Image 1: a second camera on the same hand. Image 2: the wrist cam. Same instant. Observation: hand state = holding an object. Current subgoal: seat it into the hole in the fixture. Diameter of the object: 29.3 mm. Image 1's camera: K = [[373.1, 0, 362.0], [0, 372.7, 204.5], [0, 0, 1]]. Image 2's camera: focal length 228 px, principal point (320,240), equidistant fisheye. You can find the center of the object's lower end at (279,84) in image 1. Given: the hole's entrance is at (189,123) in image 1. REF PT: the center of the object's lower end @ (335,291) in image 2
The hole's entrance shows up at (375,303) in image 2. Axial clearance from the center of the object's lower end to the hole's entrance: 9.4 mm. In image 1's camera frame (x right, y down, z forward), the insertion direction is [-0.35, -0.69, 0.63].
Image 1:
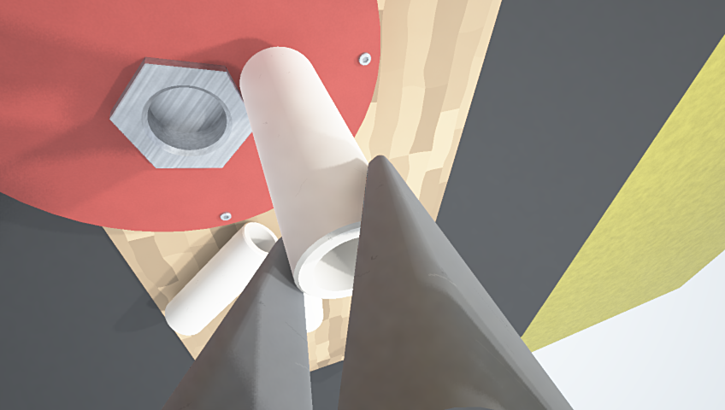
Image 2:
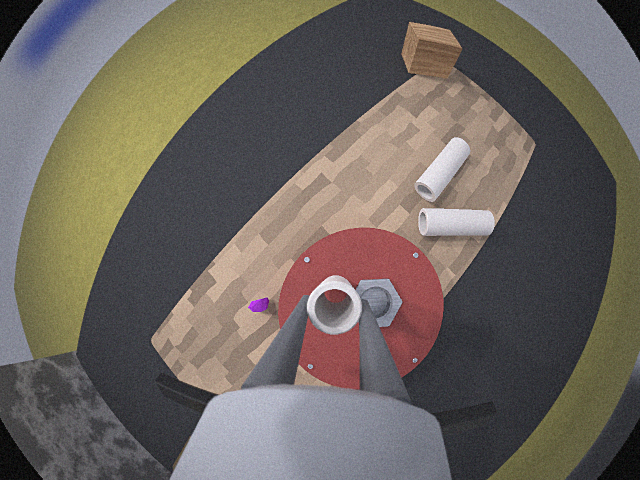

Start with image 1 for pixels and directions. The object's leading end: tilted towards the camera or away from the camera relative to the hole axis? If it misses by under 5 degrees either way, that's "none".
none
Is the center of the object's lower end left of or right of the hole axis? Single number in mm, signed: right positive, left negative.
37
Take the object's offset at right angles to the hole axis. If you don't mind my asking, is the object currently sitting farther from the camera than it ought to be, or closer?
closer
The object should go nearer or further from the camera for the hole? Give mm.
Further, 17 mm.
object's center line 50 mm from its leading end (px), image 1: (313,164)
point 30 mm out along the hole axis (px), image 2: (381,309)
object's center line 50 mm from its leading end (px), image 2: (335,298)
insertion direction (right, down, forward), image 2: [0.08, 0.12, 0.99]
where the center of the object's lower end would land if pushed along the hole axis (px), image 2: (335,290)
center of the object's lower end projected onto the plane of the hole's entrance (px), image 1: (274,73)
